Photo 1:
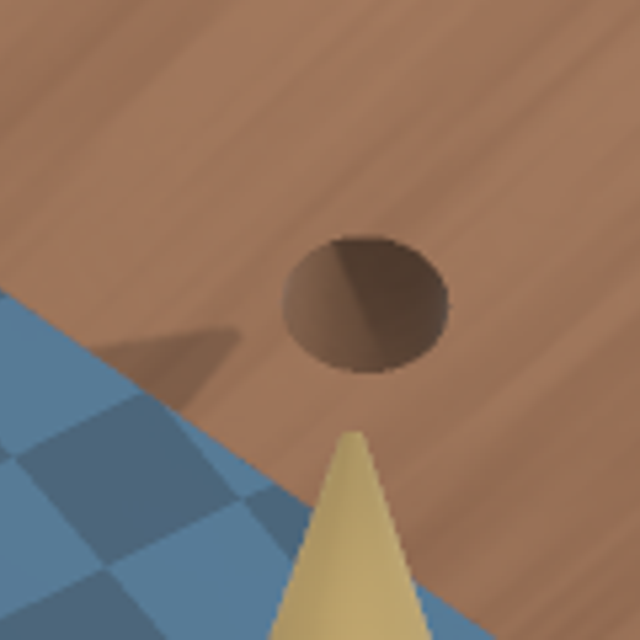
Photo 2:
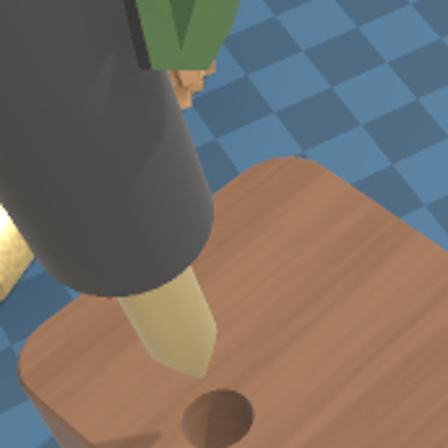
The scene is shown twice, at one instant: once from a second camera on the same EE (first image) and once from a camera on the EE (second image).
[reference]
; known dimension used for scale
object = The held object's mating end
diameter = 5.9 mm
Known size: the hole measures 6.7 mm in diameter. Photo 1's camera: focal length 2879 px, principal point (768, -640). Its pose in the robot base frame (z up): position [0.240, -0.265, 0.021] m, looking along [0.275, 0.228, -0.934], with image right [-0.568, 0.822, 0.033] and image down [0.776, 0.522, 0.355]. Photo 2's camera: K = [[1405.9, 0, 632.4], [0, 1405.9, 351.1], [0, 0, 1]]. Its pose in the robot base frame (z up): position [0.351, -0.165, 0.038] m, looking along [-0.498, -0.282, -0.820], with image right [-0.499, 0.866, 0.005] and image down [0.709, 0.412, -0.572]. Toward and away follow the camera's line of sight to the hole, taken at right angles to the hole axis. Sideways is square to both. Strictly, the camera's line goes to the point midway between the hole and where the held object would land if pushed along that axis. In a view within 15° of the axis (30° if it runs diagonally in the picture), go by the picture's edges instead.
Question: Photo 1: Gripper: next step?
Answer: Swing the held object's back end 6 degrees left and 12 degrees toward the camera, pivoting on its tip. Then push it straight in.
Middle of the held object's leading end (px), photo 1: (351, 438)
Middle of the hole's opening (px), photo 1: (365, 305)
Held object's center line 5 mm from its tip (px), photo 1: (350, 557)
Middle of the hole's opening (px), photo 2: (217, 419)
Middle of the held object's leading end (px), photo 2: (200, 374)
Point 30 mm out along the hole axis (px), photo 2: (123, 208)
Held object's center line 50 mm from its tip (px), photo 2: (35, 43)
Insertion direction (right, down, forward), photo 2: [-0.01, 0.57, 0.82]
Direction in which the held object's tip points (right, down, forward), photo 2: [-0.10, 0.39, 0.92]
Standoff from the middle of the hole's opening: 7.5 mm
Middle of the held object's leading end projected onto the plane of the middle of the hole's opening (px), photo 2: (220, 419)
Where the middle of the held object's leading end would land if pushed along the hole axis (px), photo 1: (371, 305)
